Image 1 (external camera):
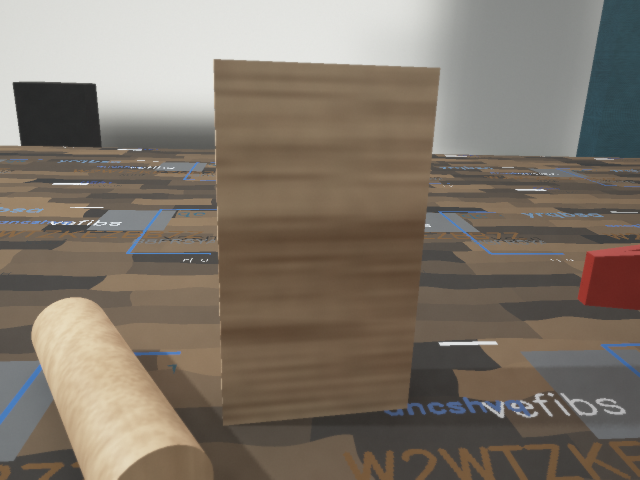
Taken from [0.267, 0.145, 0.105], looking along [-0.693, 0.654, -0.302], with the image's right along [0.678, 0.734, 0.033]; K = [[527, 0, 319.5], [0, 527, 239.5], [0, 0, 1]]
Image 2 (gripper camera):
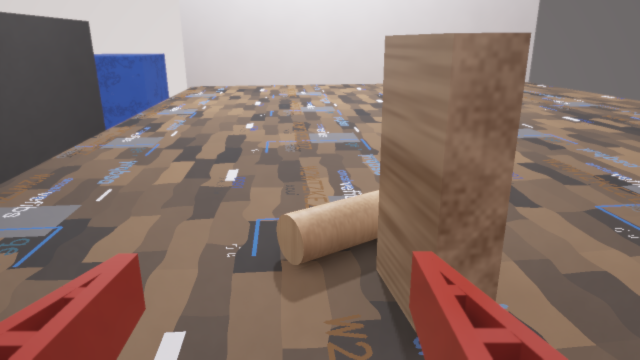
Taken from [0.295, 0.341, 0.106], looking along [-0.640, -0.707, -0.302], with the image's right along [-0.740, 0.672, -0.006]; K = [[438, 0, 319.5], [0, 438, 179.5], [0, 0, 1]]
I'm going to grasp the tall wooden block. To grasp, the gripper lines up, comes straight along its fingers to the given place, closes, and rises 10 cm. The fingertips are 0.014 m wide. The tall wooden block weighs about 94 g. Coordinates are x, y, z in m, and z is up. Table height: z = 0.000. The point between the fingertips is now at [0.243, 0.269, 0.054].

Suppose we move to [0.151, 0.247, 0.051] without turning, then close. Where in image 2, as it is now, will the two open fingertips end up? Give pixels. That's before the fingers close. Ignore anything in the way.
[350, 183] and [503, 182]

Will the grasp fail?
No.

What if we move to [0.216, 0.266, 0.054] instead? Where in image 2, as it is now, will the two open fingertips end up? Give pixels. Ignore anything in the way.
[238, 240] and [461, 239]

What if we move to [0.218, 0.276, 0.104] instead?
[239, 49] and [519, 48]

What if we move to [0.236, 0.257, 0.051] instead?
[152, 263] and [388, 261]

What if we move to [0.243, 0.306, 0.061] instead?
[222, 326] and [597, 324]
